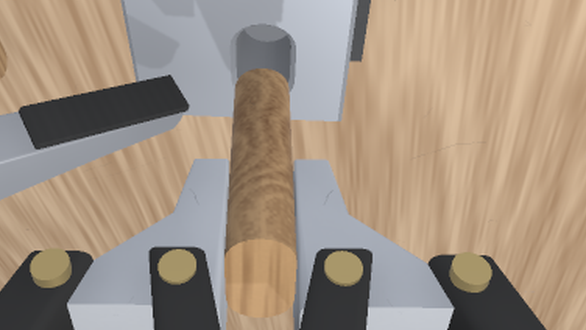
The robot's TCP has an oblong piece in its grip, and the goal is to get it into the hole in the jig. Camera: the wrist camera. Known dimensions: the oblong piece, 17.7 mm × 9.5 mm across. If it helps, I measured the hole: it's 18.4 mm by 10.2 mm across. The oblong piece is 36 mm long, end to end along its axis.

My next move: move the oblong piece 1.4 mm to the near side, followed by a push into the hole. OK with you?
Not yet. Swing the oblong piece's tail end 2 degrees left and 8 degrees to the far side, pivoting on its leading end. Then make that move, and slide it straight in.
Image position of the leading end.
(261, 107)
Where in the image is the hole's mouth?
(263, 65)
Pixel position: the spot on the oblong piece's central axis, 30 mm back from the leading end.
(260, 245)
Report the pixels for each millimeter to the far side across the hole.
3.8
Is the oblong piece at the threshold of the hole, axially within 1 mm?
no
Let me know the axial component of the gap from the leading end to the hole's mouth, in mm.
9.4 mm
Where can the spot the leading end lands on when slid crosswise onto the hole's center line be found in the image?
(260, 102)
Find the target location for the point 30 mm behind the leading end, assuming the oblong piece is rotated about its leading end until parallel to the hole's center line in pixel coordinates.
(251, 260)
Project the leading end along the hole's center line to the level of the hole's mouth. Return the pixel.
(264, 70)
